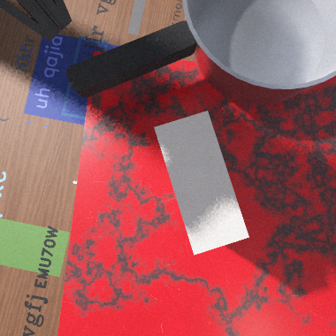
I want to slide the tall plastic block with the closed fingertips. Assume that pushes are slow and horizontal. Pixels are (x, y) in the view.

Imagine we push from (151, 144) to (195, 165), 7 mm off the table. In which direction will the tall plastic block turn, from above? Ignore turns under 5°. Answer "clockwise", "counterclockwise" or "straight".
clockwise
